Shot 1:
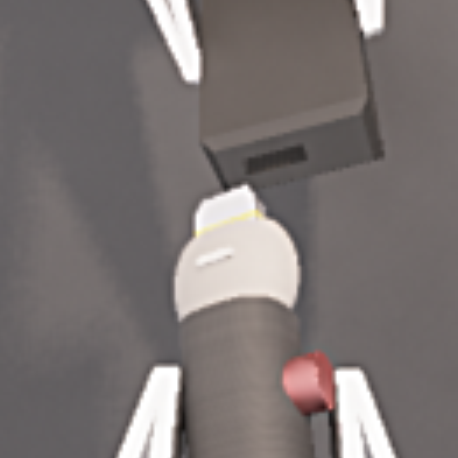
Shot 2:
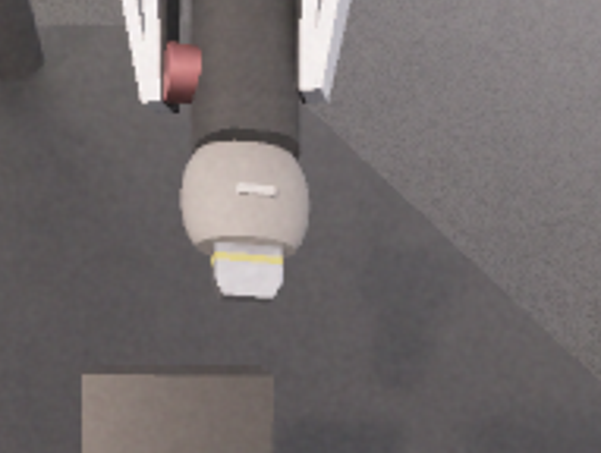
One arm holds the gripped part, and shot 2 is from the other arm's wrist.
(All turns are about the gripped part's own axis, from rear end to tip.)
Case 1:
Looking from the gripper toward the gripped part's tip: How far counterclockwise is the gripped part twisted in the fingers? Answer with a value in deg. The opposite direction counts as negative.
27

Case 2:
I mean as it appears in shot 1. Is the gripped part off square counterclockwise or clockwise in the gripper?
counterclockwise

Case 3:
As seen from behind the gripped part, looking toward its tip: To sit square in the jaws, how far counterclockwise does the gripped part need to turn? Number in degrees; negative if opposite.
-27
